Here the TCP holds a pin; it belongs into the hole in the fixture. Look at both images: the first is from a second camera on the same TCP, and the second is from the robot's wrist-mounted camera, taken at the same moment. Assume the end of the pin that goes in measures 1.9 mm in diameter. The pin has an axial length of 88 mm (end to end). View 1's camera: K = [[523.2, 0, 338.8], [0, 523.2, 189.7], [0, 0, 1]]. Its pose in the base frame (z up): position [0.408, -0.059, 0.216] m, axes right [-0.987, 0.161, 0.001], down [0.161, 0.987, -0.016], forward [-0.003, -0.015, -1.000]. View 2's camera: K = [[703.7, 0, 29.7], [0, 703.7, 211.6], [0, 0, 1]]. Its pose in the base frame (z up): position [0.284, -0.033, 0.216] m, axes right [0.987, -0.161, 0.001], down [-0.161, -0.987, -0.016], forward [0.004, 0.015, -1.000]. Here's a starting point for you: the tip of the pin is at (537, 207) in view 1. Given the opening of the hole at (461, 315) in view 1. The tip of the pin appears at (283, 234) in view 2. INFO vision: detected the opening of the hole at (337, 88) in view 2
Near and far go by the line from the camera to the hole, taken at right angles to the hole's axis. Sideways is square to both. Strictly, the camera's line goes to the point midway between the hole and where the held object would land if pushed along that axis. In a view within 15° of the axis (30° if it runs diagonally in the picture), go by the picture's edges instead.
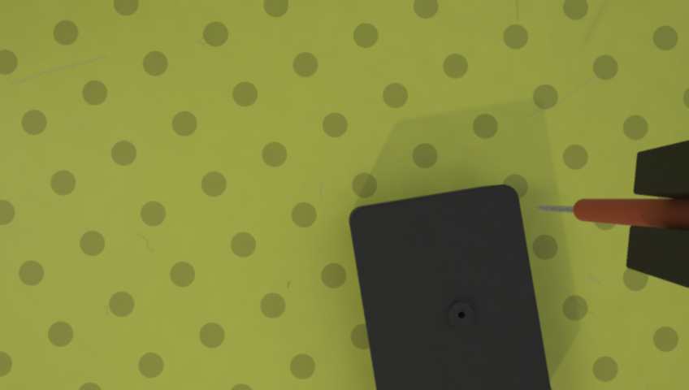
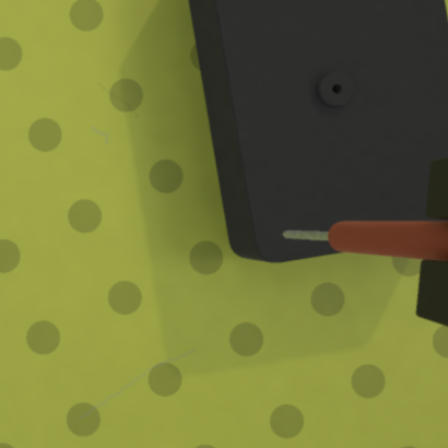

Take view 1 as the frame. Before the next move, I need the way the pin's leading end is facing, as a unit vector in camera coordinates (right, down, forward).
[0.00, 0.02, 1.00]

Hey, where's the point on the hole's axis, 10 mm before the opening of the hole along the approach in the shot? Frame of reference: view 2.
(354, 81)

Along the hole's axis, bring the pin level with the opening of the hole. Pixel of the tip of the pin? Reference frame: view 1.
(519, 206)

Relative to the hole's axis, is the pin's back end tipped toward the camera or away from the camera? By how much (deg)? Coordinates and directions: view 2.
0 degrees

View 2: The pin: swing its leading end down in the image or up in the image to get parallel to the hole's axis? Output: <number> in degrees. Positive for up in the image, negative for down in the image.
0

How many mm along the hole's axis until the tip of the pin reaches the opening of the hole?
17.1 mm

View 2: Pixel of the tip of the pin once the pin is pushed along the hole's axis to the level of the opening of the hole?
(259, 233)

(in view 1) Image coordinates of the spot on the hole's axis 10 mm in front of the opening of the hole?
(468, 321)

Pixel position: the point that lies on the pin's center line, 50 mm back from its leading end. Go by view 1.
(619, 211)

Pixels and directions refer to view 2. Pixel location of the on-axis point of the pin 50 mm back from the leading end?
(387, 238)

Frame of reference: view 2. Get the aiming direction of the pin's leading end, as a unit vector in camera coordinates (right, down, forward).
[0.00, 0.02, 1.00]

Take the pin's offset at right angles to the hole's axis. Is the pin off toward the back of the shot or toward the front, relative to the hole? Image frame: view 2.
Toward the front

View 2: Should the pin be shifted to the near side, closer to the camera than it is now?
No
